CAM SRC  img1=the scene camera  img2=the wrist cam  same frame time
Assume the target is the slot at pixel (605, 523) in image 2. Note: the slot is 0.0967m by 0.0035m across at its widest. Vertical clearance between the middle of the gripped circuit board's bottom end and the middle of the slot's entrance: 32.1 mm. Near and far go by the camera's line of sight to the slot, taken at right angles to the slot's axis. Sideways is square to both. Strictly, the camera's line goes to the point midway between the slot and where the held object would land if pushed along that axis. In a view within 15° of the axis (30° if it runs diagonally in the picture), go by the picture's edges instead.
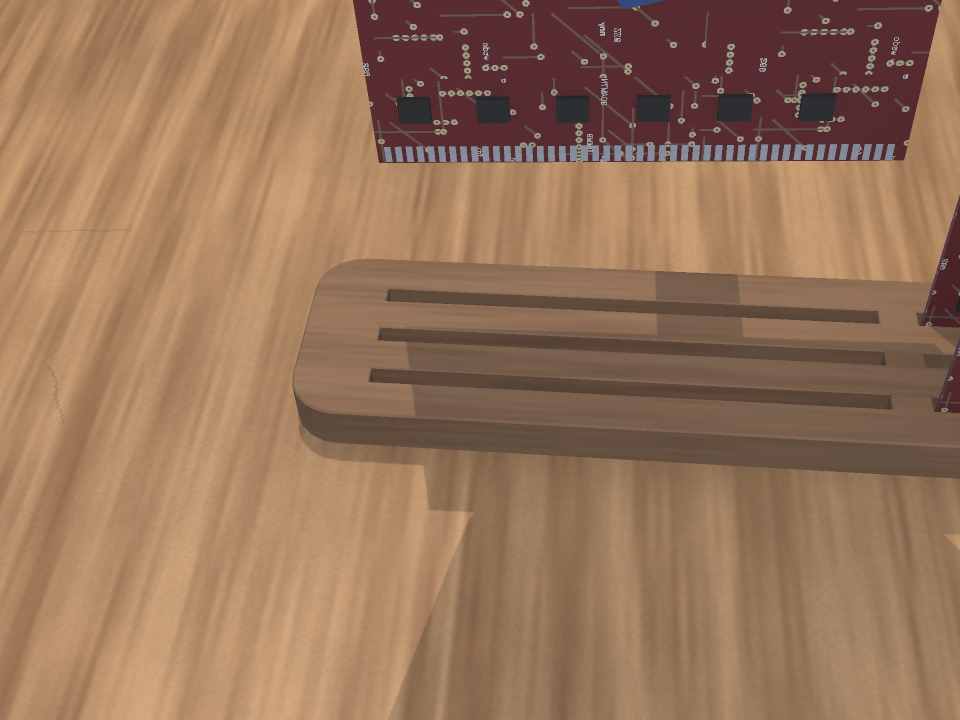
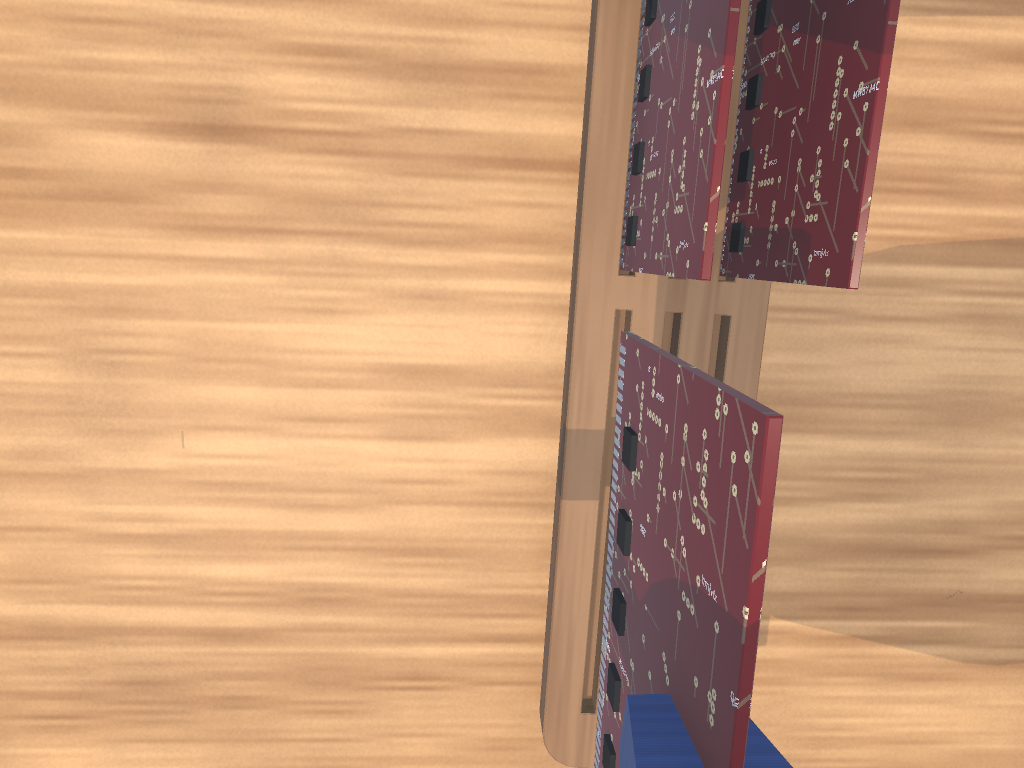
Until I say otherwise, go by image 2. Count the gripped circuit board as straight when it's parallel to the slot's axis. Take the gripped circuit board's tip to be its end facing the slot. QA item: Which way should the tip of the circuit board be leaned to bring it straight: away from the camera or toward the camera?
The tip should be leaned 2° away from the camera.
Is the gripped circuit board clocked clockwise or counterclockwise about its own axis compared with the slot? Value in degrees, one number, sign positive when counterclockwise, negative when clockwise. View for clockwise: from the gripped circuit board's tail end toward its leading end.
2
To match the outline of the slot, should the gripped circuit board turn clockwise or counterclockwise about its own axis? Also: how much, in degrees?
2° clockwise
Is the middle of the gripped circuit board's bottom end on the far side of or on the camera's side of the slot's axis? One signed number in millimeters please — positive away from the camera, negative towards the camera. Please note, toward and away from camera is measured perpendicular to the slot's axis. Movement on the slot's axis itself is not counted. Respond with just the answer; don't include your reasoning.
-2.3
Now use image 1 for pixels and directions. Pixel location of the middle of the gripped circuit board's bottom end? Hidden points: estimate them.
[636, 159]
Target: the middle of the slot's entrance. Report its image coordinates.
[628, 305]
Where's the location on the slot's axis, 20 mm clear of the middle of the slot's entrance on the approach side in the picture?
[633, 229]
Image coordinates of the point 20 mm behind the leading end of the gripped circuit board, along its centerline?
[639, 68]
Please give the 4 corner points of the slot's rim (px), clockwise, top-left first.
[392, 288], [874, 310], [876, 322], [389, 300]
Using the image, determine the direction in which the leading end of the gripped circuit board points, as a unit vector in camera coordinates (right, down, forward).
[0.07, 0.66, 0.75]
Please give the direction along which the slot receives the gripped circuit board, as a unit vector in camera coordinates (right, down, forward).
[0.04, 0.68, 0.73]
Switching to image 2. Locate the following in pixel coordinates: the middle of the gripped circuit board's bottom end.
[609, 588]
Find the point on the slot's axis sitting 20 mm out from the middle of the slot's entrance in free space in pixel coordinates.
[623, 560]
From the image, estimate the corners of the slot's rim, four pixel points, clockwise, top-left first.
[615, 312], [631, 313], [595, 711], [581, 711]
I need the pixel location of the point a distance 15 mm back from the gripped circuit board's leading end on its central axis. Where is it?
[629, 633]
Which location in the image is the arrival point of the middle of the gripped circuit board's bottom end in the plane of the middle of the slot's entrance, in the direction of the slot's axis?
[582, 523]
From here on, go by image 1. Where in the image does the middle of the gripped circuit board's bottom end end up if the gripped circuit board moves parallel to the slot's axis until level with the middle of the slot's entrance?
[628, 286]
